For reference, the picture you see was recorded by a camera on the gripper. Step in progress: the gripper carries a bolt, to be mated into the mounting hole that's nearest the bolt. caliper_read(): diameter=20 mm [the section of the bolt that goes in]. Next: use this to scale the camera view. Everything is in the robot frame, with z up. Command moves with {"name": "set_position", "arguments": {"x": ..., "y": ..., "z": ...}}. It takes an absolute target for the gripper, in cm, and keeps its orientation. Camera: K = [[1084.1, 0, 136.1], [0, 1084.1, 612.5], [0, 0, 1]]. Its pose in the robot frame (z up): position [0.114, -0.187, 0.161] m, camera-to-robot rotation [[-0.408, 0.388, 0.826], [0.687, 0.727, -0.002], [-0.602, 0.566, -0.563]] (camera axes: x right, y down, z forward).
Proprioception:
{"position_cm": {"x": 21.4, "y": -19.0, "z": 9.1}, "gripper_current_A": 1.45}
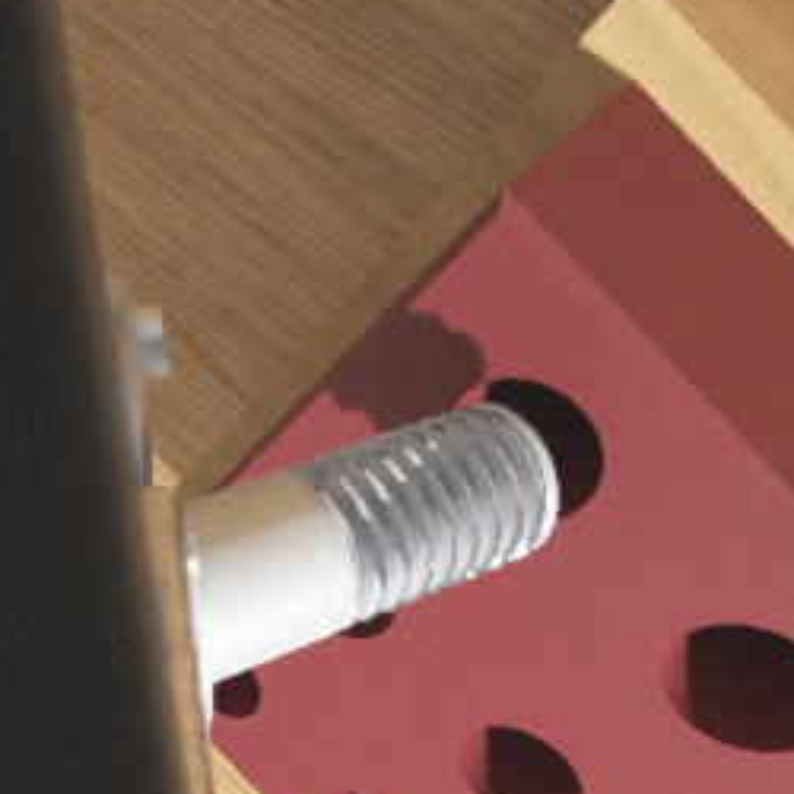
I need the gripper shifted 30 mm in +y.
{"name": "set_position", "arguments": {"x": 21.4, "y": -16.0, "z": 9.1}}
